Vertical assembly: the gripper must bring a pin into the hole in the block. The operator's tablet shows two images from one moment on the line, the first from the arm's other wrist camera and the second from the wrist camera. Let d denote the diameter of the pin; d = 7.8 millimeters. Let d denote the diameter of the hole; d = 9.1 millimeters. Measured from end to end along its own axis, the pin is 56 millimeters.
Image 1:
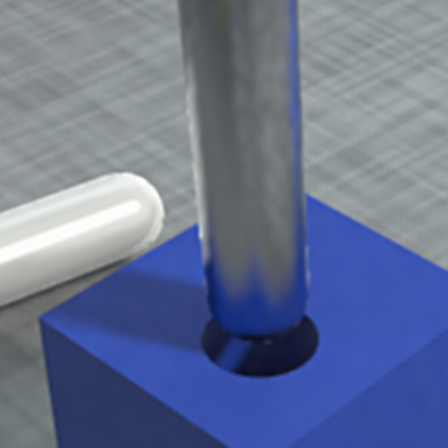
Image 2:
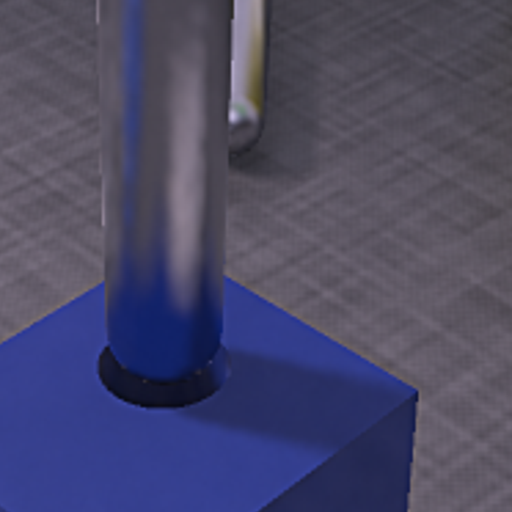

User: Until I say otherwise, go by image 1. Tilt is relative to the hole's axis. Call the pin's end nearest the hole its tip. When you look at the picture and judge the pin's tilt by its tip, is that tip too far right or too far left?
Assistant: The tip is too far right.

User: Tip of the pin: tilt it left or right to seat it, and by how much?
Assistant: Left by 2°

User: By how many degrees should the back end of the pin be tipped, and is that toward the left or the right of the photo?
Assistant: 2°, toward the right.

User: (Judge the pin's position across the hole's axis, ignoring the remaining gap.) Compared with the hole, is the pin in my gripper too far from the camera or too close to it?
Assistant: It's too far from the camera.

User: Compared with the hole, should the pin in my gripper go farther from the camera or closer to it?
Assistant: It should go closer to the camera.
